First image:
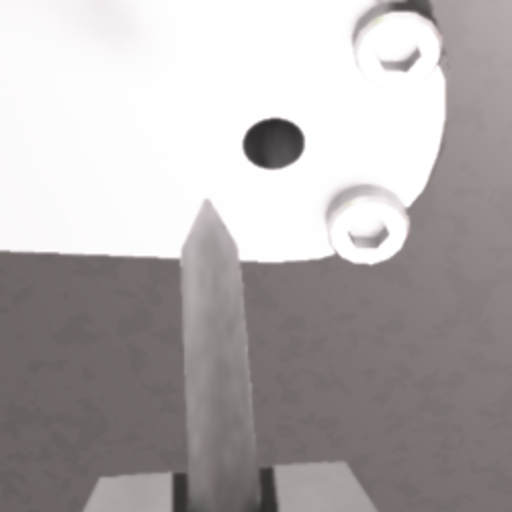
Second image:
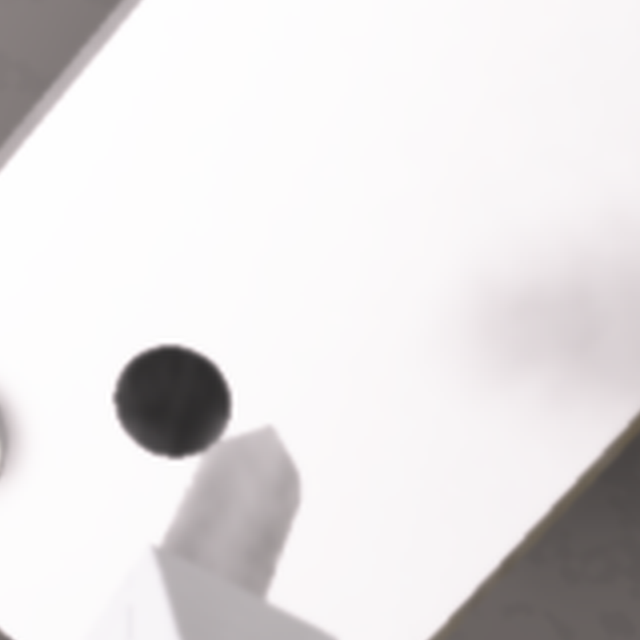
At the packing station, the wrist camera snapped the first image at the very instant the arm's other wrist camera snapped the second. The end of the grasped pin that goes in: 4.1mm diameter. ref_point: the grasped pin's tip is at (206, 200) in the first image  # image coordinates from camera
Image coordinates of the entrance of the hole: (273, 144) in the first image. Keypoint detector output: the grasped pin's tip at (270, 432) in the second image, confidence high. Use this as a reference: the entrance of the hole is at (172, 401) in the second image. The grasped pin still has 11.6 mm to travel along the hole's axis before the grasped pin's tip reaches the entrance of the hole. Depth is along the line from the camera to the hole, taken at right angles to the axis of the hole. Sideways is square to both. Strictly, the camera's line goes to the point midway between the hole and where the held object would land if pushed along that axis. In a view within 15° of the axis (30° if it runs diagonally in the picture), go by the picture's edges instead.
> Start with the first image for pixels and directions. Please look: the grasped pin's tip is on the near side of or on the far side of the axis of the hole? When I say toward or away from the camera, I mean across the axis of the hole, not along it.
near side
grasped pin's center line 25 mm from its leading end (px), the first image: (221, 440)
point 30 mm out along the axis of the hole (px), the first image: (303, 402)
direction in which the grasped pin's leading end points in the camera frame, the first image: [-0.07, -0.60, 0.80]
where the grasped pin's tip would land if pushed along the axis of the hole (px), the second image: (307, 340)
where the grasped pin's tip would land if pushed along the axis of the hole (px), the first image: (201, 112)
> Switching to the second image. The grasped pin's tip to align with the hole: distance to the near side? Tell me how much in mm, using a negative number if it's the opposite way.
-5.0
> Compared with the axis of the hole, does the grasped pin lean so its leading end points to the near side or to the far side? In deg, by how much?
0°
